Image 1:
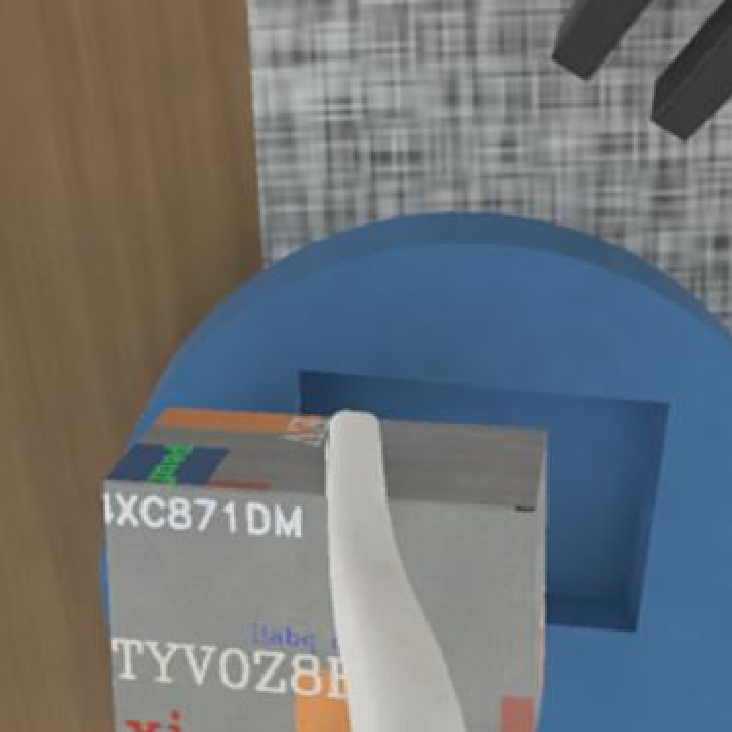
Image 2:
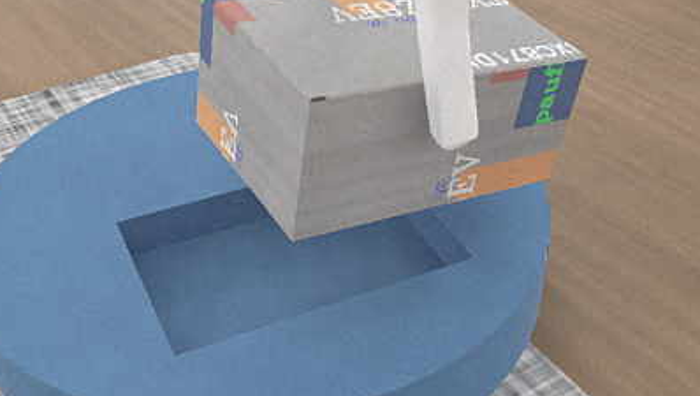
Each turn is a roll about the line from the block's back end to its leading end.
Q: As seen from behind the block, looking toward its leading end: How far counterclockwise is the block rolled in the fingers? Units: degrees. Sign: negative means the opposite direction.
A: 11
